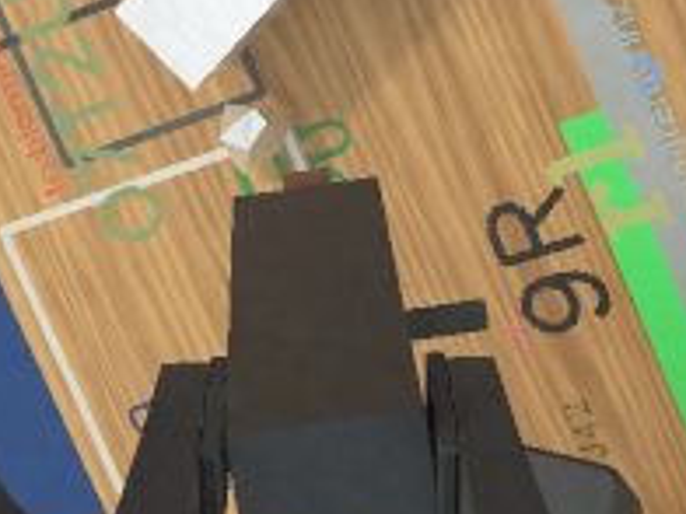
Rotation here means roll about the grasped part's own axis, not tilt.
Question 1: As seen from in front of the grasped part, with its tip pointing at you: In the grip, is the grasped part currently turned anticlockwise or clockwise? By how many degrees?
Clockwise, 7°
